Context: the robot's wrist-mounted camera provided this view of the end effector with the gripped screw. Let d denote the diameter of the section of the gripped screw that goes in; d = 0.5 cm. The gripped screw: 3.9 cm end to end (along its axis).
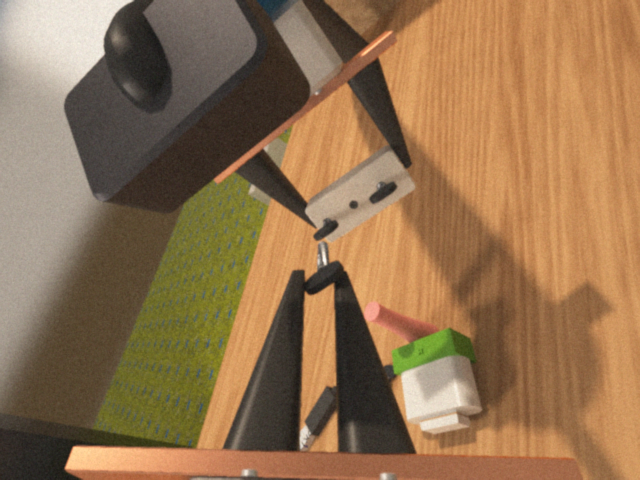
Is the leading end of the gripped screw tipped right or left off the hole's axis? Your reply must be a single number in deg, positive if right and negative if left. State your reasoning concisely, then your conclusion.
Leading end at (323, 246)
30 mm back along its center line: (323, 274)
If it were straight, that would be at (317, 278)
The difference has a component of 6.0 px right
At about 2.66 px/mm, that's 6.0 / 2.66 = 2.3 mm
Its tail end leans asin(2.3 / 30) = 4° that way, so its leading end points left
Answer: -4
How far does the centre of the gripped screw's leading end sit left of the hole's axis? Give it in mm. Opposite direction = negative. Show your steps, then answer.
Leading end at (323, 246), hole at (353, 204)
Gap along the axis ≈ 66.5 mm
Pushed straight in, it lands at (331, 201)
Its miss has a component of 22.9 px left
Scale that way ≈ 1.67 px/mm
Offset = 22.9 / 1.67 = 13.7 mm
Answer: 13.7
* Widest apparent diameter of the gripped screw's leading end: 11 px
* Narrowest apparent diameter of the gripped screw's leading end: 10 px
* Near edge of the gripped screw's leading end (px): (323, 241)
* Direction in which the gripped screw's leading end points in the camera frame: [0.04, -0.33, 0.94]
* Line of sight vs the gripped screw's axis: 21 deg
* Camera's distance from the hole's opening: 23.8 cm
